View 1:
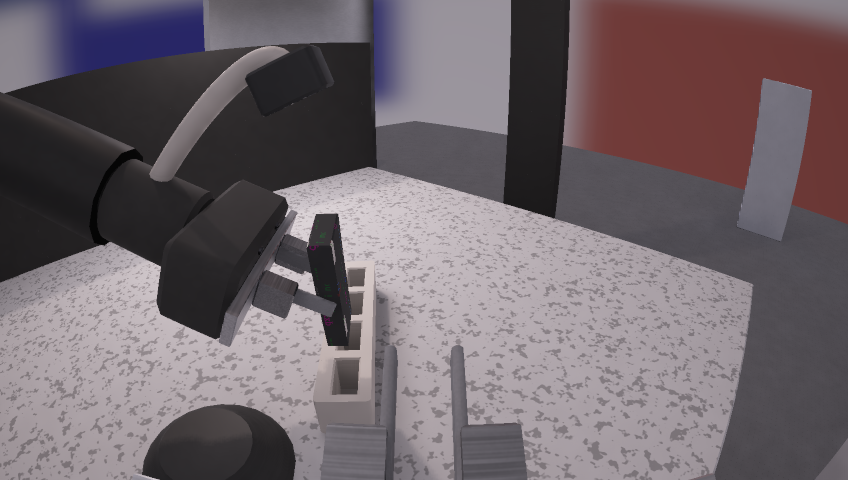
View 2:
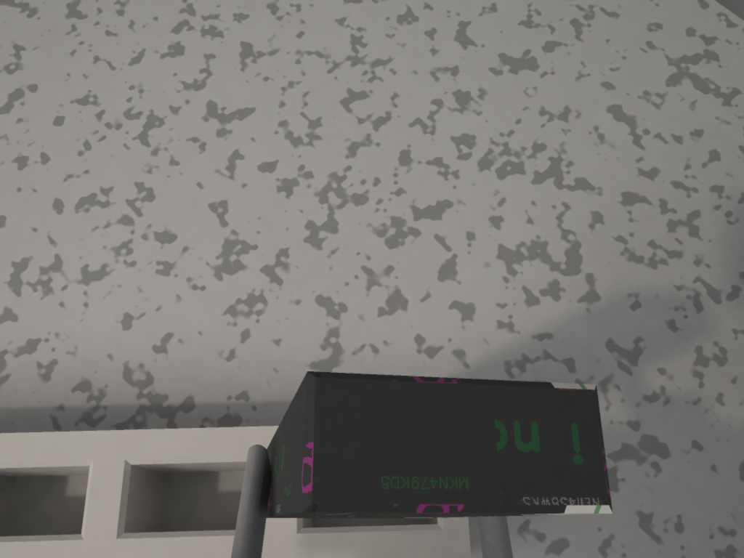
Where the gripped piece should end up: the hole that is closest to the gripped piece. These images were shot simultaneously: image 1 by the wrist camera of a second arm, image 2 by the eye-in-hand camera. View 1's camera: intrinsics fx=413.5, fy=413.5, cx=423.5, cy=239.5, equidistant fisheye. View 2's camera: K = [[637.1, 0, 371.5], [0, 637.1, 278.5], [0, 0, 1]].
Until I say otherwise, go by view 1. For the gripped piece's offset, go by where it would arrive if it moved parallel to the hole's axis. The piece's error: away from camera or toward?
Away from the camera.
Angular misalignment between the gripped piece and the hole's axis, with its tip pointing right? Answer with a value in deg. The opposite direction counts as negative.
2
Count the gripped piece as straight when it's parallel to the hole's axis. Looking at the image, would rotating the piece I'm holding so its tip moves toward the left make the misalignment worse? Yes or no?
No
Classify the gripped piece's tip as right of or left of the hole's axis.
Right
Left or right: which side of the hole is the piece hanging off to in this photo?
right
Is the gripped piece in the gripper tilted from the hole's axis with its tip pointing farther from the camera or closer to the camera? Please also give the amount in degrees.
Farther, 12°
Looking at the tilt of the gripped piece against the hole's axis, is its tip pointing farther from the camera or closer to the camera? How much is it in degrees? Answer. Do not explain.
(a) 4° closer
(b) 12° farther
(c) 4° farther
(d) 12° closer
b
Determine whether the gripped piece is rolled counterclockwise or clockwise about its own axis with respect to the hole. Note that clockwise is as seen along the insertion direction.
Clockwise
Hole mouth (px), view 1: (345, 375)
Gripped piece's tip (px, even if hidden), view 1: (340, 328)
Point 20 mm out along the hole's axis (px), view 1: (342, 352)
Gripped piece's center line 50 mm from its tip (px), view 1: (329, 268)
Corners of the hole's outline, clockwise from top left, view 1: (335, 358), (359, 358), (357, 392), (331, 393)
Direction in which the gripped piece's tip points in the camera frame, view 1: [-0.01, 0.81, 0.59]
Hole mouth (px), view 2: (369, 491)
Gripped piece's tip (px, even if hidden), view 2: (338, 485)
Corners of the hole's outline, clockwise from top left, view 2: (302, 459), (434, 455), (438, 524), (301, 528)
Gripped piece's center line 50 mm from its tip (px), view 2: (396, 465)
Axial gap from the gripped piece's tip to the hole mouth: 35.6 mm
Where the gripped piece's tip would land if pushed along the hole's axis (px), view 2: (345, 492)
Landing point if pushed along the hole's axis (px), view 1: (346, 369)
